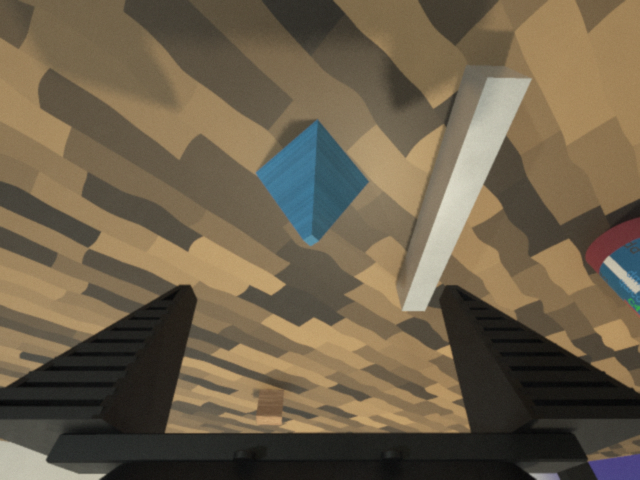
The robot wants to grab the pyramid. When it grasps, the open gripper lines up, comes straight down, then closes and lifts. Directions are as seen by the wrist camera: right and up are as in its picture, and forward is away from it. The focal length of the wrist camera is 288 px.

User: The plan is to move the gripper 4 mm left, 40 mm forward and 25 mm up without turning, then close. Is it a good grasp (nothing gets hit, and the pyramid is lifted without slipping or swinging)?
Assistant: No.
